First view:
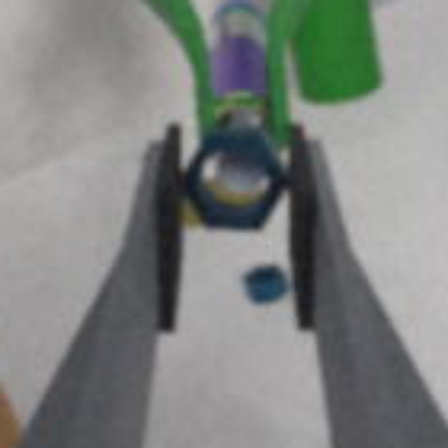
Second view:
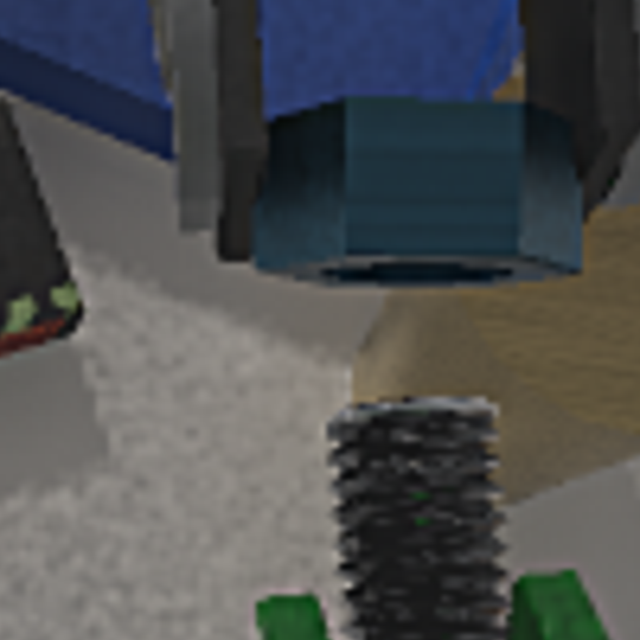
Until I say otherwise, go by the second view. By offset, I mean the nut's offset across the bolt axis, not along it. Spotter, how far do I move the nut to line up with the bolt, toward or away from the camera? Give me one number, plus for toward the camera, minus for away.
-2.2 mm

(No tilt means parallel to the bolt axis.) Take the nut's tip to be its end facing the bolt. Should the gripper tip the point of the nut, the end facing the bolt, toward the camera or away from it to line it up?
Toward the camera

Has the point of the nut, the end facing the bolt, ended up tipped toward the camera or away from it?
Away from it

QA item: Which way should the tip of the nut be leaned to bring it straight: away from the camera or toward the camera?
The tip should be leaned 7° toward the camera.

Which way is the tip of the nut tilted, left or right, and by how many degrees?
Left, 5 degrees

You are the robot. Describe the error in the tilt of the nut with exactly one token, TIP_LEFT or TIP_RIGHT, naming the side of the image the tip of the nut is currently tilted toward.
TIP_LEFT

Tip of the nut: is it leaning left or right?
Left.

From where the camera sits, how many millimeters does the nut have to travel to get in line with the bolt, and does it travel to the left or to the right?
0.9 mm, to the left
